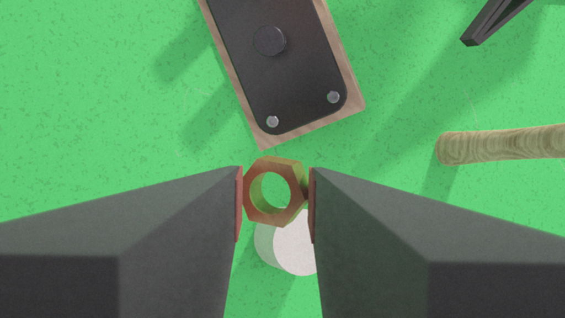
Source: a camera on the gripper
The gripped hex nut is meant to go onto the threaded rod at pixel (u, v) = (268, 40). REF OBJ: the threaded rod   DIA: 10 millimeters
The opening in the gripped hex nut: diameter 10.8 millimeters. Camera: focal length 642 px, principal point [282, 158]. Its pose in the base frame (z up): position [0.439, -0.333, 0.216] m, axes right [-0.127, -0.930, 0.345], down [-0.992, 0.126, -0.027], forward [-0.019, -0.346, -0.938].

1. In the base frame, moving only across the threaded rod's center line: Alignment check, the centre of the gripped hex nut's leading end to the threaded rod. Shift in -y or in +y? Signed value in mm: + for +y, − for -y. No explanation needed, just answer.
3

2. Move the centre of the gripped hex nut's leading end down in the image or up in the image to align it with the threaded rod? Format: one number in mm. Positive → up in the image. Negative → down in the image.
39

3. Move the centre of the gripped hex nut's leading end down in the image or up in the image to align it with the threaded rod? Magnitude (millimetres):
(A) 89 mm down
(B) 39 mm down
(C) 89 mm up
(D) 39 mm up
D

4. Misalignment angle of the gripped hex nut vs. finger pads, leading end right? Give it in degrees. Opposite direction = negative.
19

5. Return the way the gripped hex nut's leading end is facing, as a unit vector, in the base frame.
[0.06, -0.64, -0.77]

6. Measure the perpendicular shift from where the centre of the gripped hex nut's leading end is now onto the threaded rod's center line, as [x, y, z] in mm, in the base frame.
[39.3, 2.6, 4.0]

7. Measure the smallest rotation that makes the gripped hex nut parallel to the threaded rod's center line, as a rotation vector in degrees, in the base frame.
[15, -2, 3]

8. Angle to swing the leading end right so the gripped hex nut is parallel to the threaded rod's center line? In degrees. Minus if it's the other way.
-15

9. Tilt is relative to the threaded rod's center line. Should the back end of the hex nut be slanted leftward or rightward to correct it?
It should be slanted rightward.

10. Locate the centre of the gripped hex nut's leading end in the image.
[280, 187]

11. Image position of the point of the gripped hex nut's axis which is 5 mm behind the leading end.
[274, 191]

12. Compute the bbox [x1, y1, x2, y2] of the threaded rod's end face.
[252, 24, 283, 56]

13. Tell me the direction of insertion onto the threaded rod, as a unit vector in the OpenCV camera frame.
[0.06, -0.15, 0.99]

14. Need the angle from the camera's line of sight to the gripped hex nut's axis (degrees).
21°

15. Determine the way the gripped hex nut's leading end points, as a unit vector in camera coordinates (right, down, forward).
[0.32, -0.12, 0.94]

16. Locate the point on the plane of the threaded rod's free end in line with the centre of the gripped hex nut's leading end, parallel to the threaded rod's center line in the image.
[287, 165]
